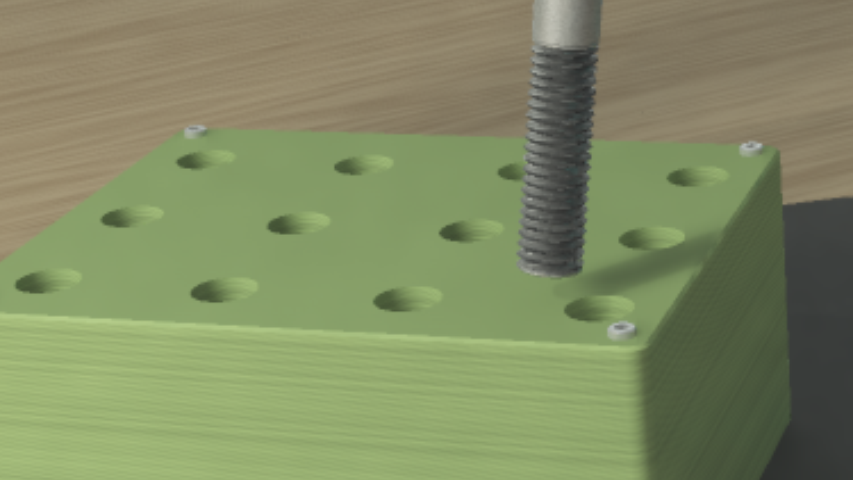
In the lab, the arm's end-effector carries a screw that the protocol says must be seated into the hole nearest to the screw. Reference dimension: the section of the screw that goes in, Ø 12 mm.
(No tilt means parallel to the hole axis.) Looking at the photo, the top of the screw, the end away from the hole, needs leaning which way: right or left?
left

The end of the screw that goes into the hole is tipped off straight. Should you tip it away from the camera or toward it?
away

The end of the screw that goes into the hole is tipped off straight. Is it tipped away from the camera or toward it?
toward

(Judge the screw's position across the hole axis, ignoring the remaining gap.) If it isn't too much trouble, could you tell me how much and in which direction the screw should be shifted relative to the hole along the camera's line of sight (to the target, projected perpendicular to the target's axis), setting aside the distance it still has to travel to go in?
5.3 mm toward the camera

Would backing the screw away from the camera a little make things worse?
Yes

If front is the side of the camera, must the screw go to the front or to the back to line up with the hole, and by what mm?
To the front, 5.3 mm.

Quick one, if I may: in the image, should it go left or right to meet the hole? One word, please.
right

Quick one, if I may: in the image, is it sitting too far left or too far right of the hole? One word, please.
left
